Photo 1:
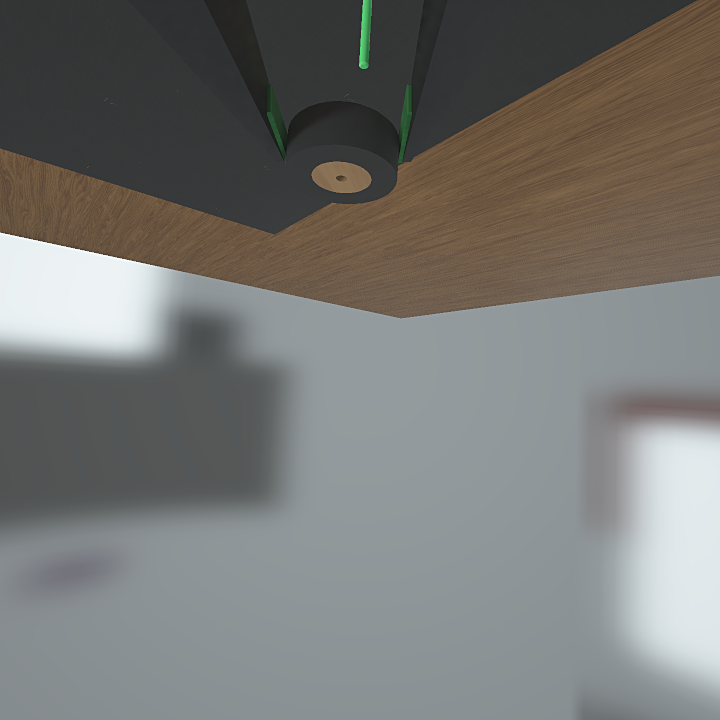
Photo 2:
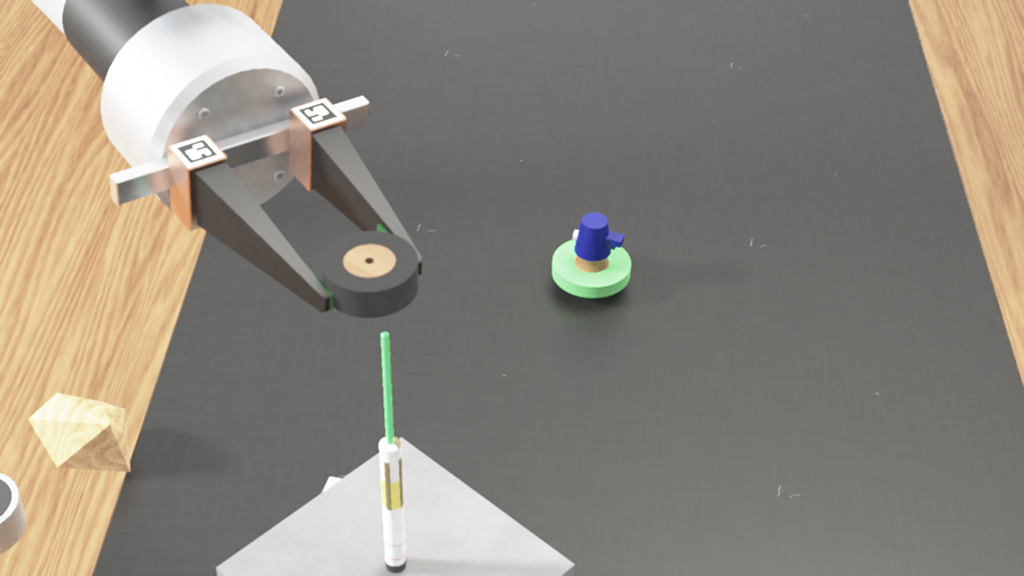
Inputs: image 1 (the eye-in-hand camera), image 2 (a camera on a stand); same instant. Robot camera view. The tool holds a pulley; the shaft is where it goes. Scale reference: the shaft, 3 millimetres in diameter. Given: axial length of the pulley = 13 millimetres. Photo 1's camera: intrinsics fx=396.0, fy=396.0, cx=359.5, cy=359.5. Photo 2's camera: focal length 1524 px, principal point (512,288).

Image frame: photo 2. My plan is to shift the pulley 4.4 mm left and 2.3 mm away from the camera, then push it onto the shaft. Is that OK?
No. That move goes the wrong way. Move the pulley 4.4 mm right and 2.3 mm away from the camera. Then slide it straight on.
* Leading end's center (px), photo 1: (344,138)
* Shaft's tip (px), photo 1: (363,66)
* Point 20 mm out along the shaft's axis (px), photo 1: (360,125)
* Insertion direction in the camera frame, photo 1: [0.06, -1.00, 0.07]
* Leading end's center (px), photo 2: (371,288)
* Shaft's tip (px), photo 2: (385,333)
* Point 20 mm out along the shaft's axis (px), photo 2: (383,294)
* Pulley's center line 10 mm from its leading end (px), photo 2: (369,267)
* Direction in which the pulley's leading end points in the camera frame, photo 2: [-0.02, 0.76, 0.64]
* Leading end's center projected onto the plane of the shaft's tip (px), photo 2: (373,338)
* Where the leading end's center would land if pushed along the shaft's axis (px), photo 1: (348,65)
